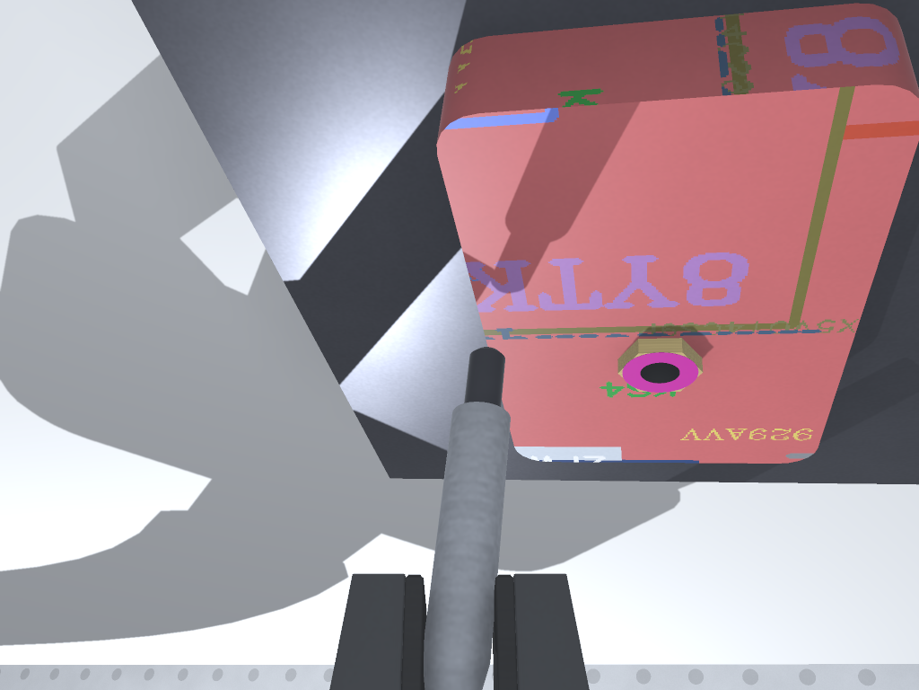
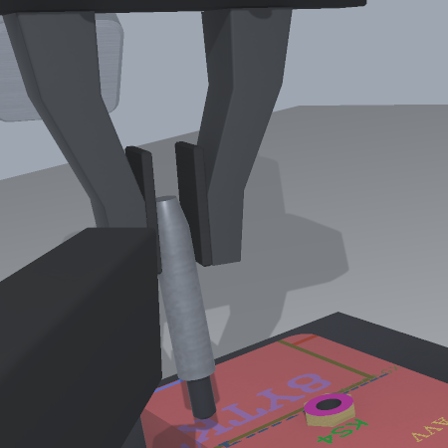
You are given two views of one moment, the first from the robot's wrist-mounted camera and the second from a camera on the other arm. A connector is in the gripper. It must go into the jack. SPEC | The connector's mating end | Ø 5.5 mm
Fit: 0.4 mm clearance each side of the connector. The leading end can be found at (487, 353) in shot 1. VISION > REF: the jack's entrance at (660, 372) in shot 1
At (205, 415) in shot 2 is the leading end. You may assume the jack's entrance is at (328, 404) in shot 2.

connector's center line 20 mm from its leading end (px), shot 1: (475, 472)
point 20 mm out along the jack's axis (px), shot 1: (664, 486)
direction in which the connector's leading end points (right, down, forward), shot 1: [0.10, -0.83, 0.55]
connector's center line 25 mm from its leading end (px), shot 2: (186, 315)
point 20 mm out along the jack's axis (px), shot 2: (317, 327)
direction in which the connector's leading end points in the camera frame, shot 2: [0.12, 0.96, 0.25]
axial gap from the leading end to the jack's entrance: 0.41 cm
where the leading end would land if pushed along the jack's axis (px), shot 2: (208, 431)
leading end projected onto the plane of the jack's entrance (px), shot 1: (489, 332)
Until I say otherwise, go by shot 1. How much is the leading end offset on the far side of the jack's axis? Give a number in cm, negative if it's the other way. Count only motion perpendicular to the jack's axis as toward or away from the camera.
-1.04
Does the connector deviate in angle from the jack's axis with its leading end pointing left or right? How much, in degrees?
1° right
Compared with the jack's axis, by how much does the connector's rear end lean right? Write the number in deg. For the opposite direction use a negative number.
-1
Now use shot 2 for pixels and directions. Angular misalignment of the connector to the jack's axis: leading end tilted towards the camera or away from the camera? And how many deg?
1° away
